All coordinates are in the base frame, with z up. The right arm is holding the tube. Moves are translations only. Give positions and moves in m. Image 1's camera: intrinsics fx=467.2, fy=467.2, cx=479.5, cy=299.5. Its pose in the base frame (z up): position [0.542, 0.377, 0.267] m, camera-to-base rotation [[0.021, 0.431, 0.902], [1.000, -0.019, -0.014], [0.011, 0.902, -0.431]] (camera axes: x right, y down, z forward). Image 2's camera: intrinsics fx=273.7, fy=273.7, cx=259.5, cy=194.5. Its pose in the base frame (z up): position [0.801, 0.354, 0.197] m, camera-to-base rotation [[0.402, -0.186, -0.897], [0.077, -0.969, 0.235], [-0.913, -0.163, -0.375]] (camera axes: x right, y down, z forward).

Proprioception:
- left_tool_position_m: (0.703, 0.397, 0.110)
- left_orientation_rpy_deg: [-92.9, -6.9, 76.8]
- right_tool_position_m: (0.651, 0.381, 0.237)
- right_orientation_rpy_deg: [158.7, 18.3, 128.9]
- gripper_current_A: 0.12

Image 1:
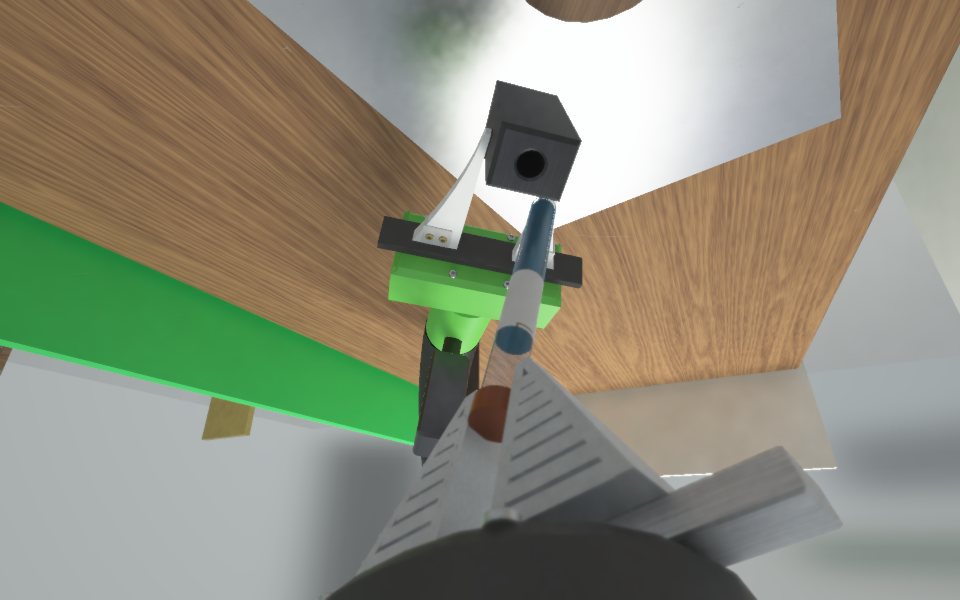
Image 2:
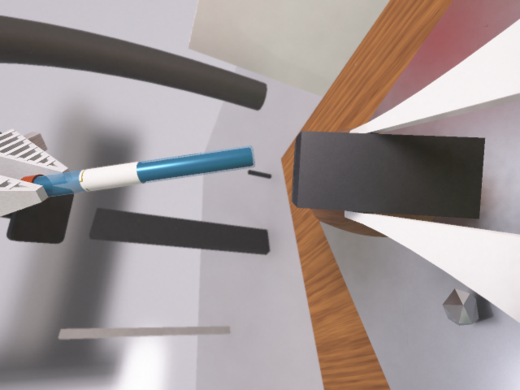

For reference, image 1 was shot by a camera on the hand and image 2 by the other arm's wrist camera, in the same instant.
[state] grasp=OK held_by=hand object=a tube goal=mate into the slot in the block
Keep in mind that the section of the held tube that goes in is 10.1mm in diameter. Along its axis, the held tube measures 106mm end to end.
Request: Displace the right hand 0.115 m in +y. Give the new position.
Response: (0.651, 0.496, 0.237)
